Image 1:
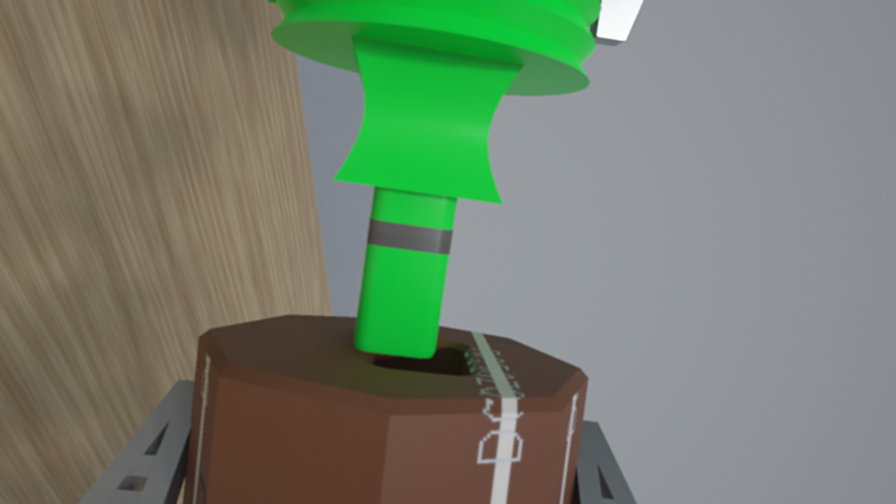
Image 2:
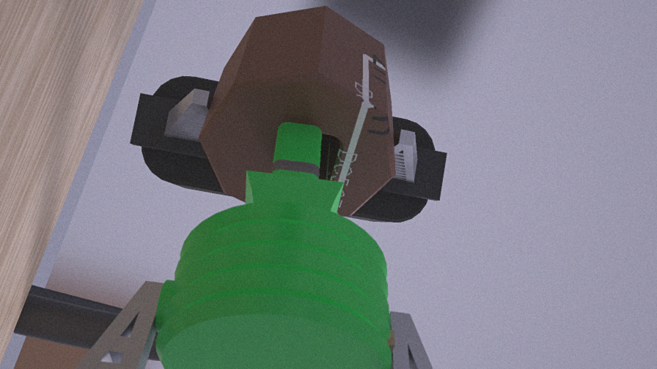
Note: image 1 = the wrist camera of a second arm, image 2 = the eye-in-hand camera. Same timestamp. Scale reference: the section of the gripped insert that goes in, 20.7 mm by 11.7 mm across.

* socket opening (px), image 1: (422,352)
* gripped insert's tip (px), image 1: (392,338)
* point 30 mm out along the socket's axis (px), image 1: (445,148)
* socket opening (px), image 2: (310,164)
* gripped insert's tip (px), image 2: (297,150)
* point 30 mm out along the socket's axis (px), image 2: (301,245)
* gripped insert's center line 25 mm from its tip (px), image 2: (289,218)
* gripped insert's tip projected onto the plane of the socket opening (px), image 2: (297,148)
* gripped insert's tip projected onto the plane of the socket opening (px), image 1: (392,342)
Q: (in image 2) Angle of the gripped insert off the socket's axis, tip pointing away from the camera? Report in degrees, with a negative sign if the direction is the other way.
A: -2.5
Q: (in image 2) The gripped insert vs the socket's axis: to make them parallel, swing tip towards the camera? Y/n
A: no
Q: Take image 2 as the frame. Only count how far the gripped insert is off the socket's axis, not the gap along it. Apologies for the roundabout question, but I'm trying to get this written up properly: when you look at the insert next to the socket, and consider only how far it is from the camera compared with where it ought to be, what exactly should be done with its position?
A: Move it farther from the camera
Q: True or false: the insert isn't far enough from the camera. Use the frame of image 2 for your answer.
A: True
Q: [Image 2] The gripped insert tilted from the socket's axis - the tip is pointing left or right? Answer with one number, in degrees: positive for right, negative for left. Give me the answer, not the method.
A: -1.4
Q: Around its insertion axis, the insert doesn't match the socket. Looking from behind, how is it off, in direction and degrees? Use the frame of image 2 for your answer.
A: Counter-clockwise by 3.5°
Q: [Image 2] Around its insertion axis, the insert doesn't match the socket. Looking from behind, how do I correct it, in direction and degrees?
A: Clockwise by 3.5°
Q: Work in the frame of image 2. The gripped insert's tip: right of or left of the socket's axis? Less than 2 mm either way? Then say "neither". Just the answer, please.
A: left
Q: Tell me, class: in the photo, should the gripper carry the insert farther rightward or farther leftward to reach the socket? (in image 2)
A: It should carry it farther rightward.
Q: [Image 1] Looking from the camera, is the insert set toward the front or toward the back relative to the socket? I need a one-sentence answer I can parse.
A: It is set toward the back.
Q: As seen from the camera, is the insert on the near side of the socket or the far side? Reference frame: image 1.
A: far
